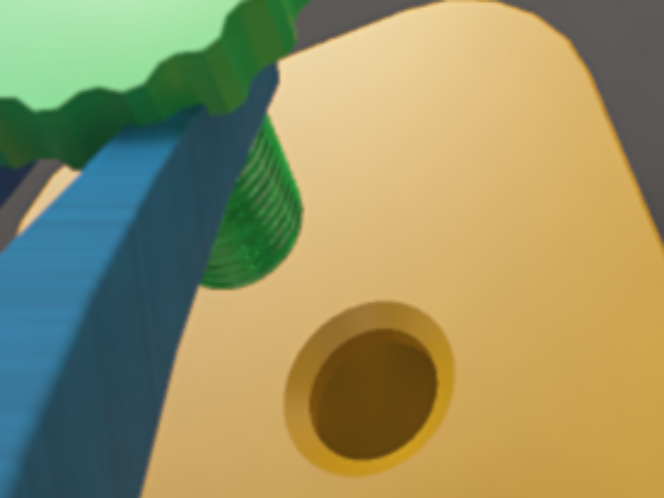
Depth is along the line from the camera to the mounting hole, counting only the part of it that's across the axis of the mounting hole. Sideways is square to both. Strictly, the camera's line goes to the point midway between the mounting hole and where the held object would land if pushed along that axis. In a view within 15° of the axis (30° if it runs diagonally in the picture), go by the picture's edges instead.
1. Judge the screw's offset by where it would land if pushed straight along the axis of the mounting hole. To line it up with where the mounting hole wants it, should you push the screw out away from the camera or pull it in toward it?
Pull in
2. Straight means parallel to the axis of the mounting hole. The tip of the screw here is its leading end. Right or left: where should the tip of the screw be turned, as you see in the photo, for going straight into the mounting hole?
right
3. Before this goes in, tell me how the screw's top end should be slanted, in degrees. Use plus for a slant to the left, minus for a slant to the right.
+2°
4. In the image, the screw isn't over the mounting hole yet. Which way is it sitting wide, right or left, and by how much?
Left, 2.5 mm
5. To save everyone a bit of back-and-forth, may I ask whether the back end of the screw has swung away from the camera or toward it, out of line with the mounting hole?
Toward
